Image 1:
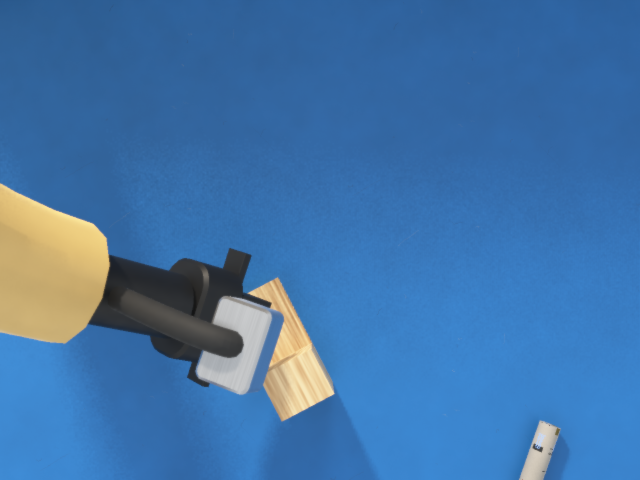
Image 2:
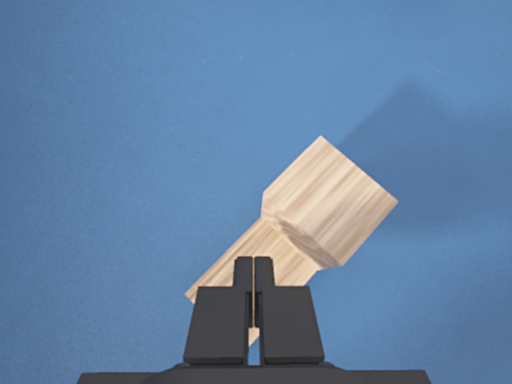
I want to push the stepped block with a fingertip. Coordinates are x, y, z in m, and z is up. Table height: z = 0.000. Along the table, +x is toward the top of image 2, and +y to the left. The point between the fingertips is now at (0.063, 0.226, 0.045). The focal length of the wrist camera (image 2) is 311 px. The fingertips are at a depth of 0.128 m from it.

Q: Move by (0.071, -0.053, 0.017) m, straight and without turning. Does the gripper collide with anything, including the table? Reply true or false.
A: true

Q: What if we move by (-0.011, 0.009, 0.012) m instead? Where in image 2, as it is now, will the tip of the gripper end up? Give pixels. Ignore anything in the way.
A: (228, 306)

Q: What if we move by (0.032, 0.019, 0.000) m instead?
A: (210, 199)
